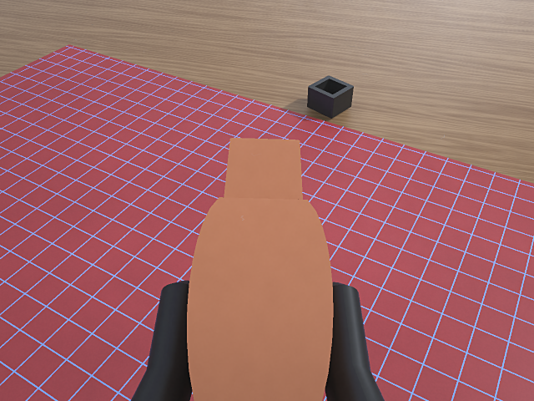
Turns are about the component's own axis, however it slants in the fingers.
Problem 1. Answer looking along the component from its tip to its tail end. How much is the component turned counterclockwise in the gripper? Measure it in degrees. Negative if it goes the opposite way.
0
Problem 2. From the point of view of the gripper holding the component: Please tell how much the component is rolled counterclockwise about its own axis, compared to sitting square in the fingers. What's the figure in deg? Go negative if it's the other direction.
0
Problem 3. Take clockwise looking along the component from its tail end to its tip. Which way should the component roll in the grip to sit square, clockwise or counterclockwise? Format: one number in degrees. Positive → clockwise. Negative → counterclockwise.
0
